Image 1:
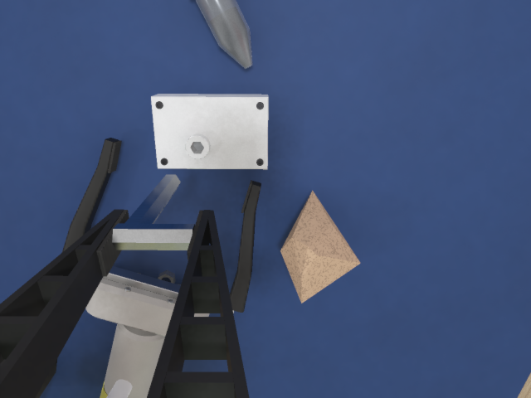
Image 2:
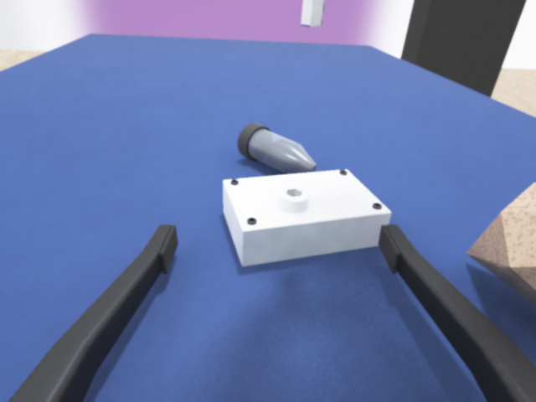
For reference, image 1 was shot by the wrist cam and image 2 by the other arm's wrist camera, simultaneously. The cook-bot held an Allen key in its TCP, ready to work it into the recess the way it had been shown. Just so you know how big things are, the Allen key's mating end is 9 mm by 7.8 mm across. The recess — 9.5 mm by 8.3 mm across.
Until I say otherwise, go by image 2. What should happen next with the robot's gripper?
It's lined up and straight, so push it straight in.

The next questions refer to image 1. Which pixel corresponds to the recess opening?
[197, 147]

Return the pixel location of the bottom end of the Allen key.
[171, 181]

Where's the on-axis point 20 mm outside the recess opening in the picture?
[192, 154]

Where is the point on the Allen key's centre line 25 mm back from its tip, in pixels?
[158, 199]

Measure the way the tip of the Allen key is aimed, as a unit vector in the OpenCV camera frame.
[0.00, -0.34, 0.94]

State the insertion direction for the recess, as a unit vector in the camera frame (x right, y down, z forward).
[0.00, -0.35, 0.94]

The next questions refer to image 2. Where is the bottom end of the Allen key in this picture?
[311, 25]

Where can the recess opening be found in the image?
[293, 192]

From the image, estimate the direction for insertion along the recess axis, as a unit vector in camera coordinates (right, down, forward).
[-0.05, 0.85, 0.52]

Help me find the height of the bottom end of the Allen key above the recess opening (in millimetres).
76.3

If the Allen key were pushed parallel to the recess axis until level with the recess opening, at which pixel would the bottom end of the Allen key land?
[293, 192]

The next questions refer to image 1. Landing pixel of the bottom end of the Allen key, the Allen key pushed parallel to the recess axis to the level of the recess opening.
[197, 147]
